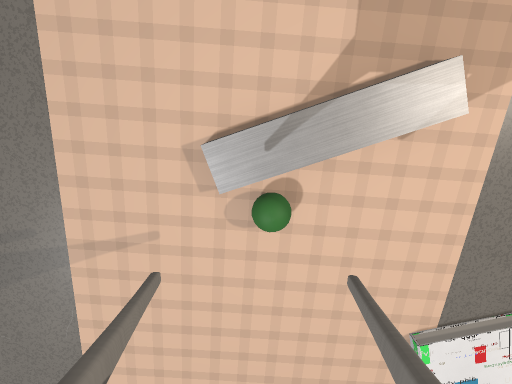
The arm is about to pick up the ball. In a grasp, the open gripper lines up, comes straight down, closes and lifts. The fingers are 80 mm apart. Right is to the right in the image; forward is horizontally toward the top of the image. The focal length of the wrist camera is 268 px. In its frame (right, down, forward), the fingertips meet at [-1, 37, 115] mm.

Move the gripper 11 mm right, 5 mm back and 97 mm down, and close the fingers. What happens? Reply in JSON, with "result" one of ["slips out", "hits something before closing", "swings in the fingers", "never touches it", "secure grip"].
{"result": "secure grip"}

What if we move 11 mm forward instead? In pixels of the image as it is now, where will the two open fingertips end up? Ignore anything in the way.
[158, 253] and [350, 256]

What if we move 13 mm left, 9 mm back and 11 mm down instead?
[144, 280] and [311, 282]

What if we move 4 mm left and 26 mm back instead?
[157, 327] and [333, 330]

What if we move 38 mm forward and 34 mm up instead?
[101, 226] and [403, 231]

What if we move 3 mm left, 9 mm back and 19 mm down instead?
[169, 269] and [327, 271]

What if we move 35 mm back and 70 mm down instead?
[199, 261] and [310, 263]

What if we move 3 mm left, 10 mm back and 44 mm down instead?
[183, 248] and [317, 250]

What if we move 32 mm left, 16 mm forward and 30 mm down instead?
[116, 215] and [270, 218]
